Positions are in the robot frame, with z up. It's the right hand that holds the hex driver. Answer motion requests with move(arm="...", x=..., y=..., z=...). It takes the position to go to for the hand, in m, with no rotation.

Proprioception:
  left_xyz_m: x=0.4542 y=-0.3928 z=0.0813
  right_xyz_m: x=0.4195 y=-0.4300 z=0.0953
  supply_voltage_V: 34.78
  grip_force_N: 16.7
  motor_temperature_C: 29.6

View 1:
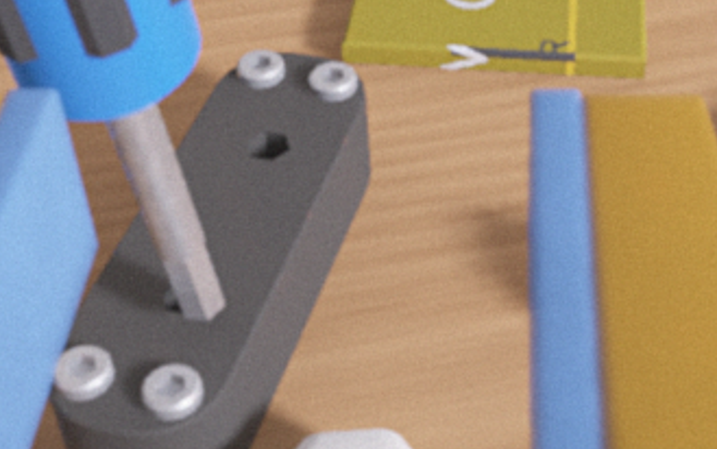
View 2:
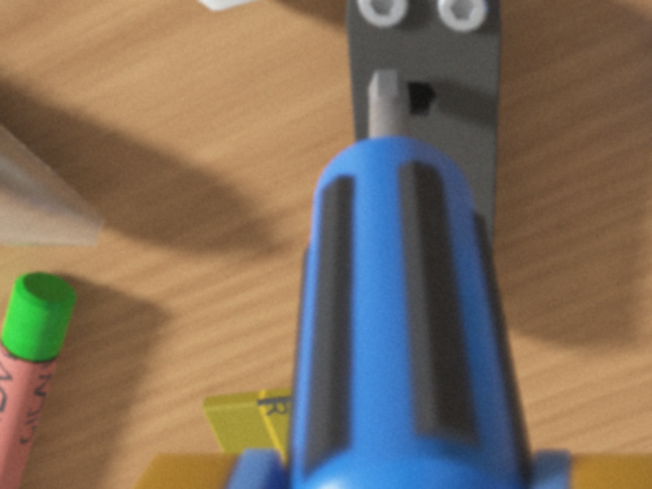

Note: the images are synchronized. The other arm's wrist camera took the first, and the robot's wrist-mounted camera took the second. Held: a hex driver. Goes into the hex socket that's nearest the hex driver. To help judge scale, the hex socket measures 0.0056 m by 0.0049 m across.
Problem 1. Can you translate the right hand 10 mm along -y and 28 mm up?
move(arm="right", x=0.4195, y=-0.4400, z=0.1233)
